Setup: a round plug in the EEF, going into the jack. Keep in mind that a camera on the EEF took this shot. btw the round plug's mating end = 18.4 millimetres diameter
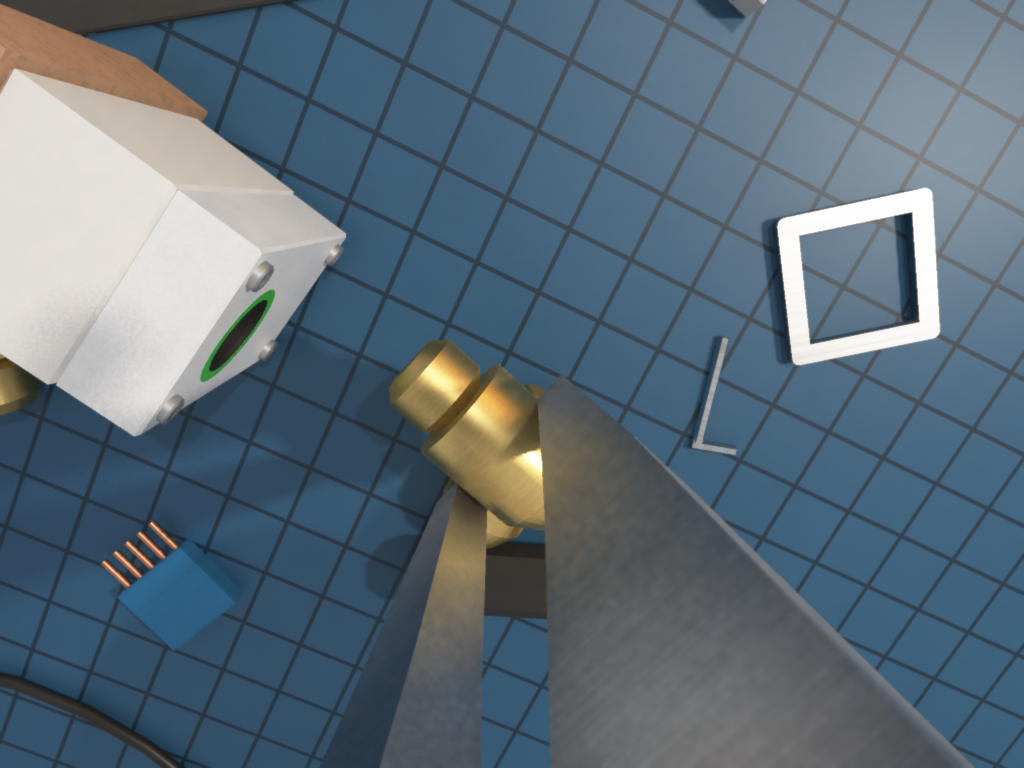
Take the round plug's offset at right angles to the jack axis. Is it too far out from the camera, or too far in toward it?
Too far in toward the camera, 8.2 mm.
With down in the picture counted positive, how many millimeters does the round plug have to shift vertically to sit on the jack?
15.9 mm
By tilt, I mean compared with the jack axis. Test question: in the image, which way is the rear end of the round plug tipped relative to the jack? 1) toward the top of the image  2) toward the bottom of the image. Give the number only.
2
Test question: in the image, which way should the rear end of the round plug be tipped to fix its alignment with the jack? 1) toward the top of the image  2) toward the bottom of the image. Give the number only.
1
